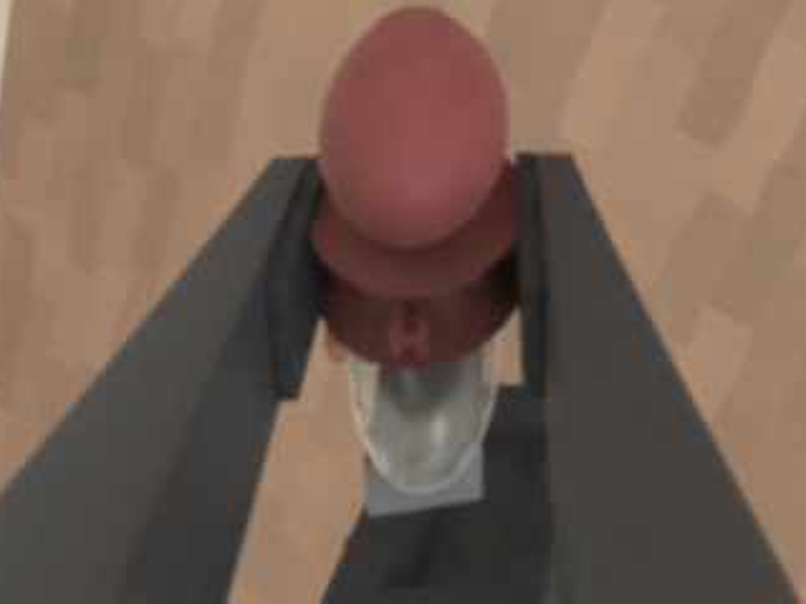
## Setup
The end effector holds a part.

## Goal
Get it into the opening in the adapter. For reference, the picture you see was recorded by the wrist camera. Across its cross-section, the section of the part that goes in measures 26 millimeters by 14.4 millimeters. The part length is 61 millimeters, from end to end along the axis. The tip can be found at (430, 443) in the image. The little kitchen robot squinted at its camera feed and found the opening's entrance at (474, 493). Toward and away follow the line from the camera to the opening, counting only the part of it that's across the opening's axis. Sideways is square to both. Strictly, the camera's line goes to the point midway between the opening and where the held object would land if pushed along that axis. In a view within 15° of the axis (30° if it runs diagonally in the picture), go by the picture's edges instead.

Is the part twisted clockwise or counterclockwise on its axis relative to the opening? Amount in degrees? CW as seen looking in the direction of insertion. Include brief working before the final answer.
Across its tip, its midline runs from (381, 443) to (480, 442)
Matched to the opening, that would run from (385, 432) to (477, 454)
So it's rolled about 18° counterclockwise
Answer: Counterclockwise, 18 degrees
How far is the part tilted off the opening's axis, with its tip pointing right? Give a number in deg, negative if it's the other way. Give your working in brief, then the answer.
Tip at (430, 443)
50 mm back along its center line: (415, 116)
If it were straight, that would be at (291, 146)
The difference has a component of 124.3 px right
At about 8.39 px/mm, that's 124.3 / 8.39 = 14.8 mm
Its tail end leans asin(14.8 / 50) = 17° that way, so its tip points left
Answer: -17
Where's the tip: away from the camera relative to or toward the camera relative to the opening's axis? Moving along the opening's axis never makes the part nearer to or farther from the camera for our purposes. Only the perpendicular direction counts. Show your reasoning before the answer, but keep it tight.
Tip at (430, 443), opening at (474, 493)
Gap along the axis ≈ 9.3 mm
Pushed straight in, it lands at (452, 489)
Its miss has a component of 14.0 px away from the camera
Scale that way ≈ 5.5 px/mm
Offset = 14.0 / 5.5 = 2.5 mm
Answer: Away
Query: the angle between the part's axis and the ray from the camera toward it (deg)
47 degrees
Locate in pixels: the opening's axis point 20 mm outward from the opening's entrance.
(426, 389)
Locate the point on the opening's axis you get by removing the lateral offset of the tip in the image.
(452, 446)
